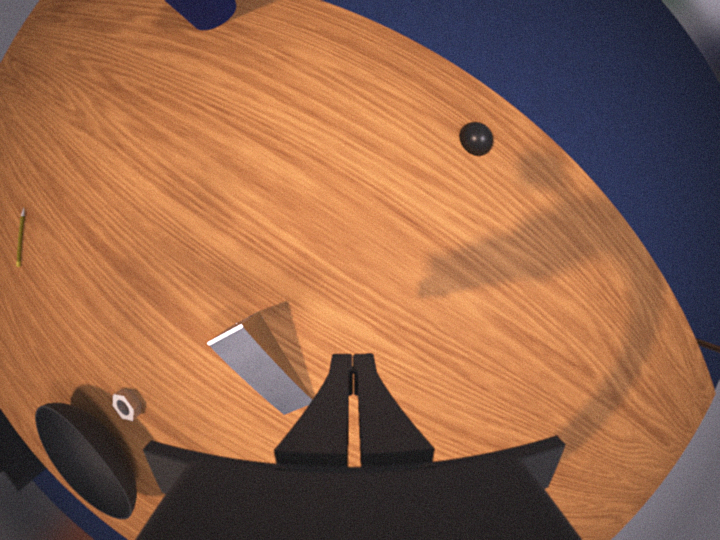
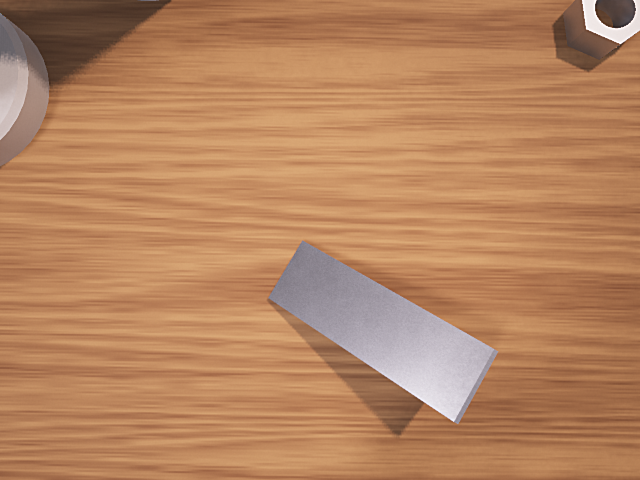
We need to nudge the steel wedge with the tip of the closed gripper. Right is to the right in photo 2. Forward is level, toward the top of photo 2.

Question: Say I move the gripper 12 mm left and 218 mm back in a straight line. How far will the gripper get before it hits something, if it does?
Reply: All the way
